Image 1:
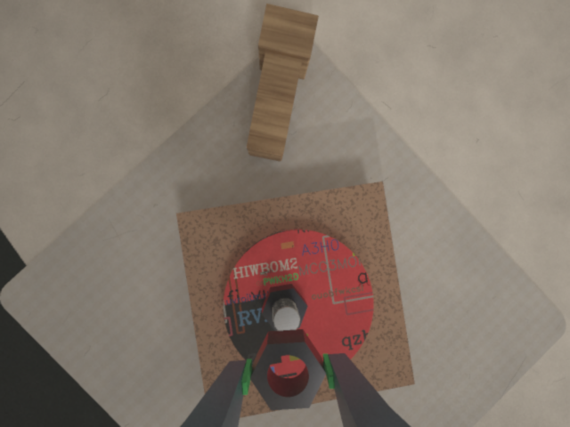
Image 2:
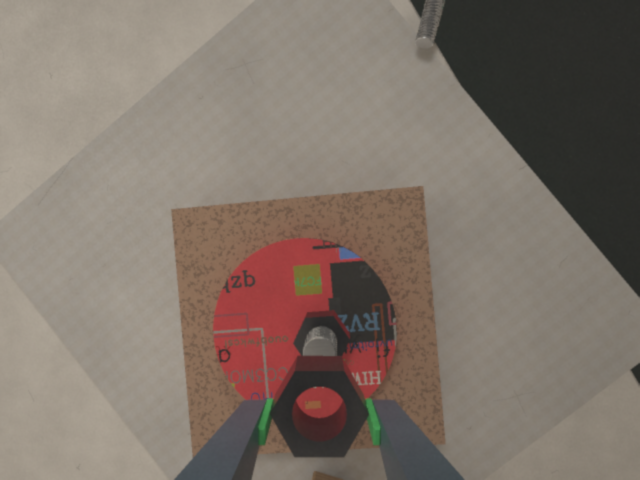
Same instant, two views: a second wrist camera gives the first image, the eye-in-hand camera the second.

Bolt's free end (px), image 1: (286, 320)
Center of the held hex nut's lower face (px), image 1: (287, 359)
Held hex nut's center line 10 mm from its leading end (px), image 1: (287, 371)
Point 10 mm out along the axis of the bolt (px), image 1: (287, 326)
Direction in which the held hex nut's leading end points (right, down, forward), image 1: [0.00, 0.00, 1.00]
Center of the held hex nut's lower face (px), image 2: (319, 393)
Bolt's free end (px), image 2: (319, 353)
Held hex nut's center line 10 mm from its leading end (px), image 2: (319, 408)
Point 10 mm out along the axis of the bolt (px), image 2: (318, 361)
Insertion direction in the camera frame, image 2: [0.05, -0.01, 1.00]
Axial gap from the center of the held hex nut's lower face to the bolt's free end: 43.8 mm
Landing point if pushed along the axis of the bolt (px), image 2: (324, 350)
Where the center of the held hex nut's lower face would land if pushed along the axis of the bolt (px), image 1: (282, 323)

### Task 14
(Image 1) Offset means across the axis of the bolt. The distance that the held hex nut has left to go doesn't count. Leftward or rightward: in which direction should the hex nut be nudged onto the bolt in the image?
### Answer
Rightward

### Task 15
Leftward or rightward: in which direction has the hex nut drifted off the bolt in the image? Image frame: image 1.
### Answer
Leftward

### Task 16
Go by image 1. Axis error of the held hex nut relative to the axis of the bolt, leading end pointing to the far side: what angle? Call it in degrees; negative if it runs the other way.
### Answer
0

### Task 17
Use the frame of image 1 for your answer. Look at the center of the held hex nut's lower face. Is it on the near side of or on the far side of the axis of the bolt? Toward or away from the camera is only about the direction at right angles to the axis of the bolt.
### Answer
Far side

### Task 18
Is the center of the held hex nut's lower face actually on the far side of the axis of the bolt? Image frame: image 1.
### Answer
Yes
